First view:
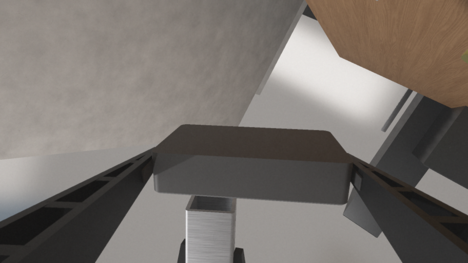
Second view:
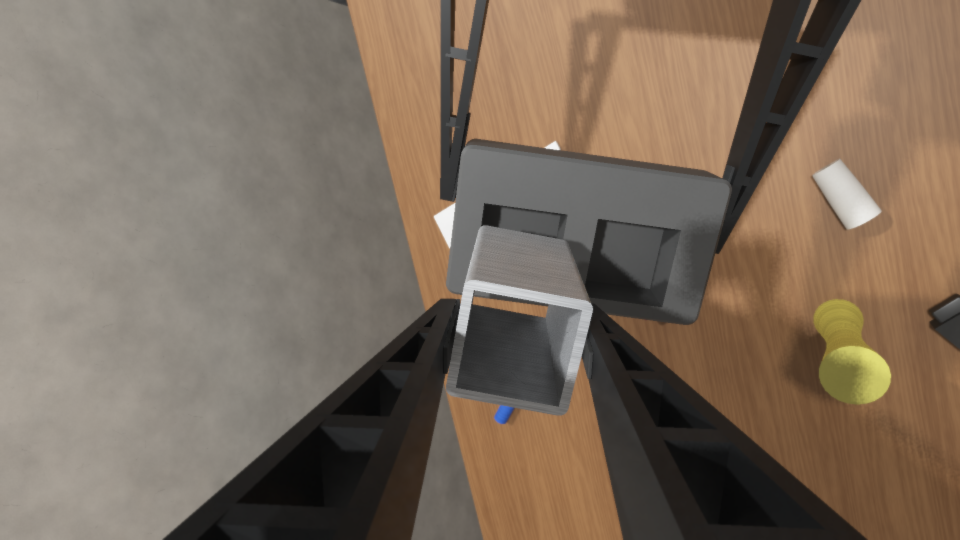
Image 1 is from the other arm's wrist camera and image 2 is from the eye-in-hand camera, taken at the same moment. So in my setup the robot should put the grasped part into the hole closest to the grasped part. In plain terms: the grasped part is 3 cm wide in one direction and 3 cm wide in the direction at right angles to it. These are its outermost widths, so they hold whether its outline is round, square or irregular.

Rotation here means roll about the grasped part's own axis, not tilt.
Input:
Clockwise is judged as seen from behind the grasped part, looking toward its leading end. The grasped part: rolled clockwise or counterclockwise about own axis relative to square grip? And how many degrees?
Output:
clockwise, 9°

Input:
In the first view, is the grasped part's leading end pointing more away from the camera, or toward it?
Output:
toward

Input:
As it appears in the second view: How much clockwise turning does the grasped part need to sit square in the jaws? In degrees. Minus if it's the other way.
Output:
-9

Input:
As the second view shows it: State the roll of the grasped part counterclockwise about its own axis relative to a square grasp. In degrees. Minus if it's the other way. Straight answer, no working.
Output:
-9
